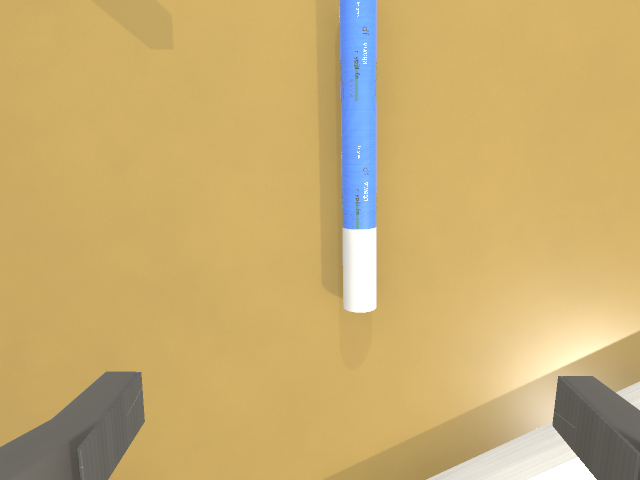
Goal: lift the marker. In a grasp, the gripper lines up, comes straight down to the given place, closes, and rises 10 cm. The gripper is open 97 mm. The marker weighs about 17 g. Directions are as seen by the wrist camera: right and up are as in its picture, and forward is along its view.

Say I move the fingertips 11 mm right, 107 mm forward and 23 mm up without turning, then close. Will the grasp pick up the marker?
No.

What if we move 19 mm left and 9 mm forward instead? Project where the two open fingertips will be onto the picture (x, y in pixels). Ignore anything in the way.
[79, 385] and [462, 389]

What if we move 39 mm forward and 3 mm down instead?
[188, 367] and [494, 370]

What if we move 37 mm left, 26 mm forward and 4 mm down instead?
[51, 382] and [384, 385]
